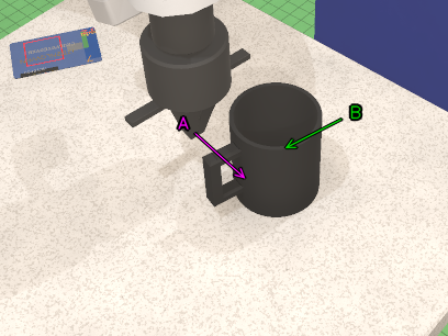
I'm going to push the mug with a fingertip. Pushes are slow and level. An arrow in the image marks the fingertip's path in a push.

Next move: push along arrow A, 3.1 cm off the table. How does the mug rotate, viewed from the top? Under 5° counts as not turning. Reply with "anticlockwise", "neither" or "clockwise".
anticlockwise
